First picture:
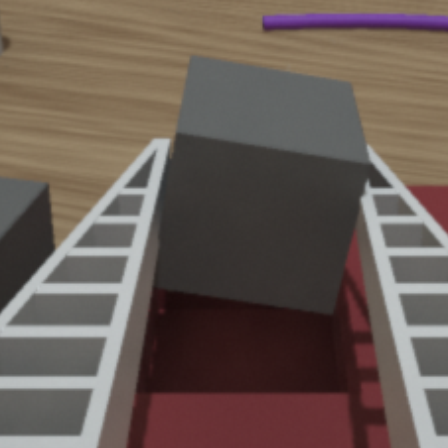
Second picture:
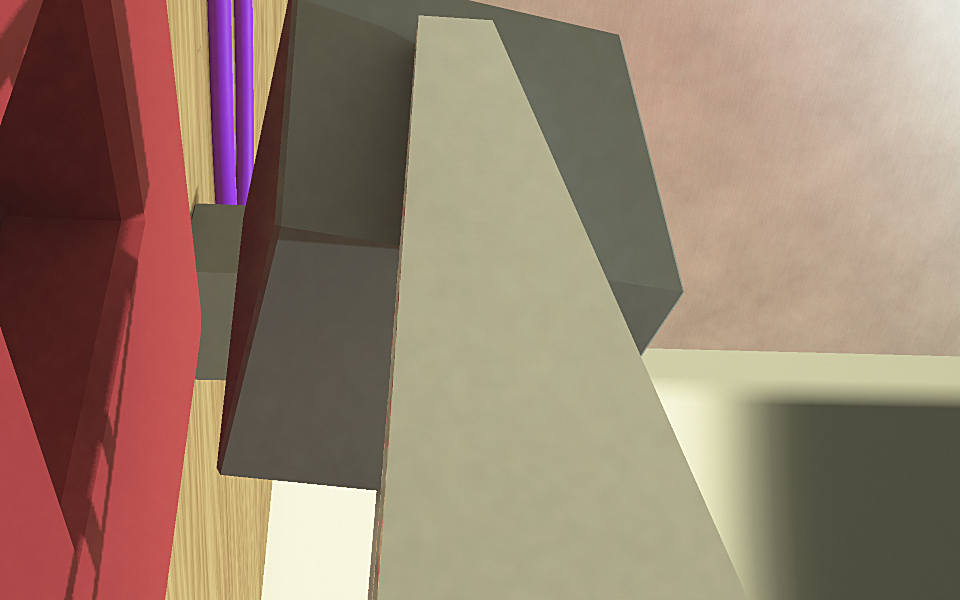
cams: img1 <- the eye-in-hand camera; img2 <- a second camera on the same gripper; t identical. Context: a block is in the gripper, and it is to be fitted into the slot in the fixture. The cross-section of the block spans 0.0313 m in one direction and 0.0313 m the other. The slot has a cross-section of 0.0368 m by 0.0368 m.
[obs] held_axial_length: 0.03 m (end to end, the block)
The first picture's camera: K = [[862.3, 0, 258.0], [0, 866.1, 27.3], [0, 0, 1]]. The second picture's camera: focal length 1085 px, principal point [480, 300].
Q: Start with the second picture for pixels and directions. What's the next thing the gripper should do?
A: Swing the block's tail end 7 deg toward the top of the picture and 8 deg nearer to the camera, pivoting on its leading end. Then push it straight in.
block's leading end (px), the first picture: [242, 248]
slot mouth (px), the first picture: [242, 313]
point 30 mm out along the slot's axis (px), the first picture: [241, 174]
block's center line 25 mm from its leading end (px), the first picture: [267, 128]
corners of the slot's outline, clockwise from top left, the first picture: [156, 255], [332, 255], [349, 385], [132, 385]
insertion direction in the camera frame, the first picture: [0.00, 0.94, 0.35]
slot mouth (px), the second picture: [84, 222]
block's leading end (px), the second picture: [255, 220]
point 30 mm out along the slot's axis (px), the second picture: [445, 236]
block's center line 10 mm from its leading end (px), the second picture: [370, 239]
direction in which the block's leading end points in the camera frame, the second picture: [-0.95, -0.15, -0.27]
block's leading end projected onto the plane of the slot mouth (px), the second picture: [86, 213]
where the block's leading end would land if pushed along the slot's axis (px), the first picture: [243, 309]
